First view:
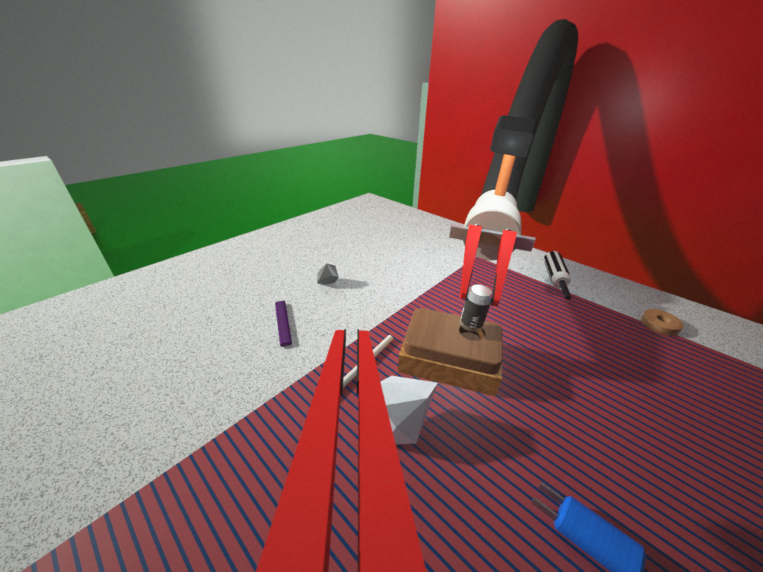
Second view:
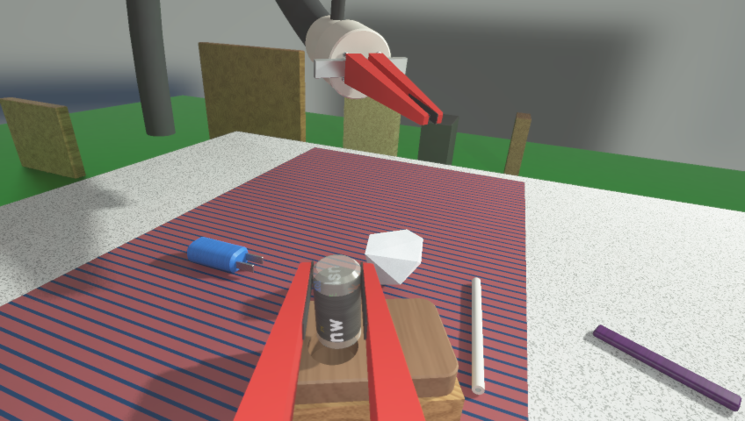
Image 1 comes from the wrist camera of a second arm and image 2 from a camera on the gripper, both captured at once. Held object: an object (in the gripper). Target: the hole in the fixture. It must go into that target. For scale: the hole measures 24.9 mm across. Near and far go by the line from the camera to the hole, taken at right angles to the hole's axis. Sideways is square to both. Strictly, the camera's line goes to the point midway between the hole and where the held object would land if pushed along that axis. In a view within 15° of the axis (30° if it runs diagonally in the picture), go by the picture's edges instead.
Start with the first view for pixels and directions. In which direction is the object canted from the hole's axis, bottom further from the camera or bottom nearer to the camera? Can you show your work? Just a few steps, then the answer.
Bottom at [470, 325]
30 mm back along its center line: [478, 300]
If it were straight, that would be at [476, 300]
The difference has a component of 0.6 px further from the camera
At about 0.64 px/mm, that's 0.6 / 0.64 = 0.9 mm
Its top leans asin(0.9 / 30) = 2° that way, so its bottom points nearer to the camera
Answer: Nearer

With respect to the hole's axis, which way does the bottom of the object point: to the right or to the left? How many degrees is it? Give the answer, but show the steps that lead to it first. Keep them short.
Bottom at [470, 325]
30 mm back along its center line: [478, 300]
If it were straight, that would be at [476, 300]
The difference has a component of 1.8 px to the right
At about 1.17 px/mm, that's 1.8 / 1.17 = 1.5 mm
Its top leans asin(1.5 / 30) = 3° that way, so its bottom points to the left
Answer: Left, 3°

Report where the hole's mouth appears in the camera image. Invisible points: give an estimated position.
[472, 331]

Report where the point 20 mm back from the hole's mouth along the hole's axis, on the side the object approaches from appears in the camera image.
[476, 315]

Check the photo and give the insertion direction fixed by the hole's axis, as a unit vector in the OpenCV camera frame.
[-0.02, 0.82, 0.57]

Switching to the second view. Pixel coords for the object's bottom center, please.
[339, 334]

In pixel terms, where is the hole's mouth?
[333, 345]

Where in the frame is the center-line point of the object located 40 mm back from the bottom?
[336, 267]

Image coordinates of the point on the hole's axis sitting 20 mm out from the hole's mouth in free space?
[334, 313]

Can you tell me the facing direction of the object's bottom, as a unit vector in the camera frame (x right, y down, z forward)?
[-0.01, 0.89, 0.46]

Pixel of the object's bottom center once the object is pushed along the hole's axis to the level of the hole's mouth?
[338, 345]

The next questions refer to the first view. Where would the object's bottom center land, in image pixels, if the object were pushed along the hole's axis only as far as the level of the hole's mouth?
[469, 330]
